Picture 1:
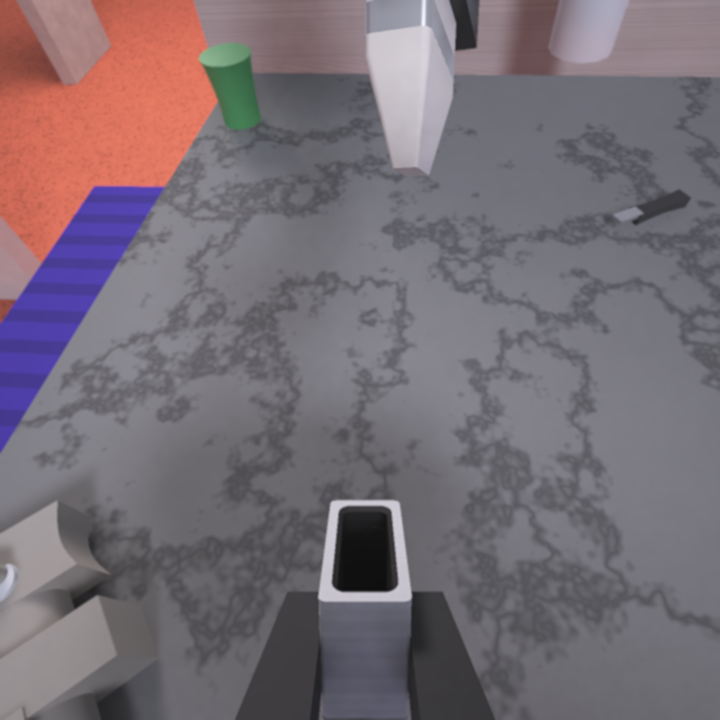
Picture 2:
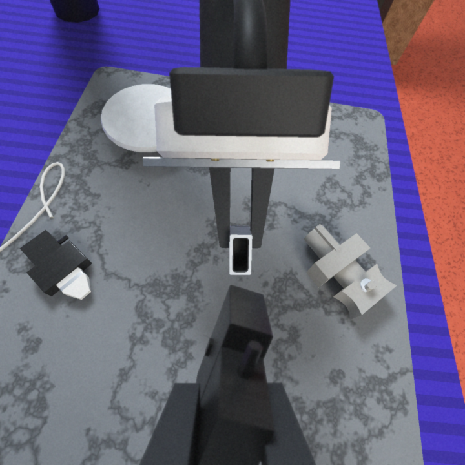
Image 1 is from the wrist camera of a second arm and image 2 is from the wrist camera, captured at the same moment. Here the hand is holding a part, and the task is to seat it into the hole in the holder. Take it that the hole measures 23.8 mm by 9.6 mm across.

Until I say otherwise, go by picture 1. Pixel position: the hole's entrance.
[365, 542]
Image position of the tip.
[411, 172]
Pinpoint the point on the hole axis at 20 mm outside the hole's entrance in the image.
[365, 448]
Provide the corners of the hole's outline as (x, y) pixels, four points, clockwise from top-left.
[343, 507], [387, 507], [393, 588], [336, 588]
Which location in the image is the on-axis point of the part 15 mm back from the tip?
[414, 65]
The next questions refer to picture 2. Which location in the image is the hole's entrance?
[240, 255]
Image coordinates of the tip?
[229, 306]
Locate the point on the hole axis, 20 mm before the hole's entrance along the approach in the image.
[241, 265]
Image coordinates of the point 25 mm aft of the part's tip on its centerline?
[229, 338]
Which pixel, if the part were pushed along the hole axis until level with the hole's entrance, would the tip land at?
[229, 258]
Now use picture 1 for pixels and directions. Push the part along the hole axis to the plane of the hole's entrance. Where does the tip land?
[402, 535]
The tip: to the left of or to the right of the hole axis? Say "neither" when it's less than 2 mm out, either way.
right
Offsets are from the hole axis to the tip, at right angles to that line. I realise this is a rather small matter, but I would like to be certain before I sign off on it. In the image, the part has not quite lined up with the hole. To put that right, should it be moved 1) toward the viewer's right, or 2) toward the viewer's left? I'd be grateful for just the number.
2
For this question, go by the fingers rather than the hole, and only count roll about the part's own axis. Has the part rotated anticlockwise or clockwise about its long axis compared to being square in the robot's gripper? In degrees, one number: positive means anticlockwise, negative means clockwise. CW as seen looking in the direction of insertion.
-18
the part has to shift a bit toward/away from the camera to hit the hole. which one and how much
toward, 2.7 mm
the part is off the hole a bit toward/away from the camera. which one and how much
away, 2.7 mm
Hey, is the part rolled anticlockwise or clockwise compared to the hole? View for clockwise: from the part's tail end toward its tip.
clockwise
